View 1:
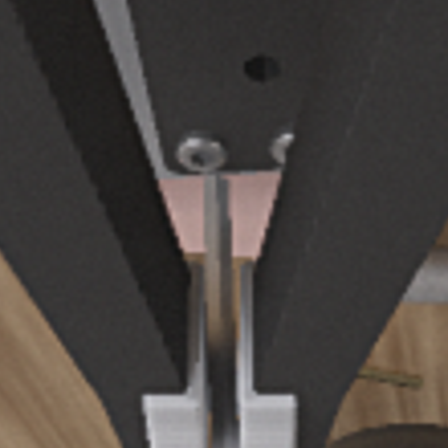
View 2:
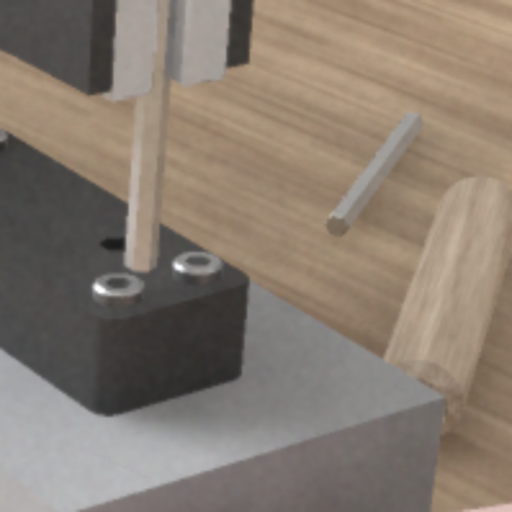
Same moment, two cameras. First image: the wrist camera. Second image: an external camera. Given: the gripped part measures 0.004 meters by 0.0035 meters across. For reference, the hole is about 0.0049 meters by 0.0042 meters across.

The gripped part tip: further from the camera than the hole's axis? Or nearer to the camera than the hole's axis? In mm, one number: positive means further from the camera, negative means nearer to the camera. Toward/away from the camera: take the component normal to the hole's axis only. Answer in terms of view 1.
+15.8
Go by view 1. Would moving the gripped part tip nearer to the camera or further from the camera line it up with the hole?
nearer
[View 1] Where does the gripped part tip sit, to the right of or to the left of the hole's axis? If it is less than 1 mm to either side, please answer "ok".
left
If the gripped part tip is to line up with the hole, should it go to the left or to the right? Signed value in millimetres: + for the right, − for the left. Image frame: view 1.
+5.7
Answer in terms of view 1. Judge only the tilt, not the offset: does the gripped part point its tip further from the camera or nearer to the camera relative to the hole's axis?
further
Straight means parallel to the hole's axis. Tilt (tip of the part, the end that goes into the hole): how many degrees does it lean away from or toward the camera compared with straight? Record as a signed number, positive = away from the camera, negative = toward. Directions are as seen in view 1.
2°
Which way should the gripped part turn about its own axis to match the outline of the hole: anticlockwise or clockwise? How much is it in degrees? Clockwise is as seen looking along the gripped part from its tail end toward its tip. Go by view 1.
Hard to tell from this view: probably between 9° clockwise and 23° anticlockwise. A closer look or another angle would help.
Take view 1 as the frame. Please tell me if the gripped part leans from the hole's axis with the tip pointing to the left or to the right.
left
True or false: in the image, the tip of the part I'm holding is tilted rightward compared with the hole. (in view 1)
False
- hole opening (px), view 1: (262,68)
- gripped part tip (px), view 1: (216,183)
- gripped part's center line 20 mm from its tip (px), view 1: (220,311)
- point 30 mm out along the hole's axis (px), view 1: (263,280)
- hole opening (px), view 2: (117,244)
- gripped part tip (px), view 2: (140,267)
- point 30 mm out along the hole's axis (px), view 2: (129,23)
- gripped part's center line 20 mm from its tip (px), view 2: (151,113)
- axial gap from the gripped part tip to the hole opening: 4.4 mm
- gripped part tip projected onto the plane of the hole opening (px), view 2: (138,299)
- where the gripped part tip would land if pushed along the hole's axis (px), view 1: (216,156)
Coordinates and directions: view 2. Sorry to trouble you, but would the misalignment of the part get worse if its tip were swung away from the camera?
No
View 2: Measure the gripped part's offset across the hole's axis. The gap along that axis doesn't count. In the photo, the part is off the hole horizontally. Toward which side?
The right side
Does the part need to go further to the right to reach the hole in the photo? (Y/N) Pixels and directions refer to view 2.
N
